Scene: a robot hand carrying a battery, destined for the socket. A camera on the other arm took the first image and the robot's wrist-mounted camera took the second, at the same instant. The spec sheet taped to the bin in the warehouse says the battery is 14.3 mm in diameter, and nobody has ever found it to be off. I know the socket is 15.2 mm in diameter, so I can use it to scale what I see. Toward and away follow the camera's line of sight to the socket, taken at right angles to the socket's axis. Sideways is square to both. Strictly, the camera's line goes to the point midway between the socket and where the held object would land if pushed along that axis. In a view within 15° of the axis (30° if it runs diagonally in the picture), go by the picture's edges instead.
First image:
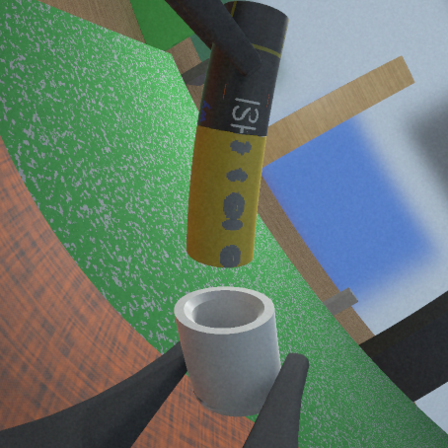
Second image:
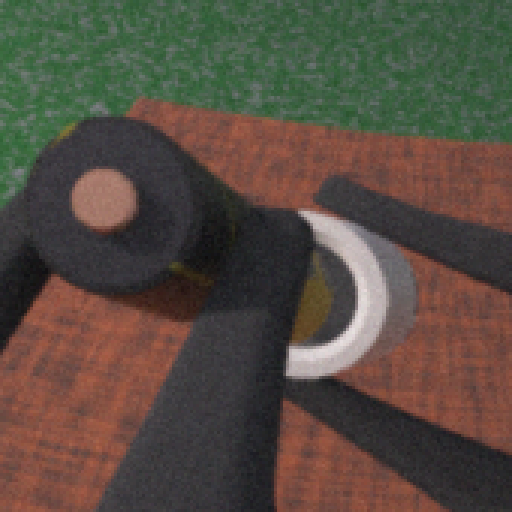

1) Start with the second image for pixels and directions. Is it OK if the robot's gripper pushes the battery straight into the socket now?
No. Tilt the battery's tail end 7 degrees down in the image and 3 degrees farther from the camera, pivoting on its leading end. Move the battery 0.6 mm farther from the camera. Then push it straight in.
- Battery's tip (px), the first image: (219, 254)
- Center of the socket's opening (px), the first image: (223, 307)
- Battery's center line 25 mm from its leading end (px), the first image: (231, 134)
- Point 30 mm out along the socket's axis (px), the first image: (214, 171)
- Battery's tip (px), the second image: (271, 290)
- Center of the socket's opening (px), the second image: (296, 294)
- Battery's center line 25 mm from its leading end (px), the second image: (207, 258)
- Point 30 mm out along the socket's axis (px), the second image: (214, 291)
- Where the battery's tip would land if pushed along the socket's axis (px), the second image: (301, 291)
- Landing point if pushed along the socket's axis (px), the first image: (225, 308)
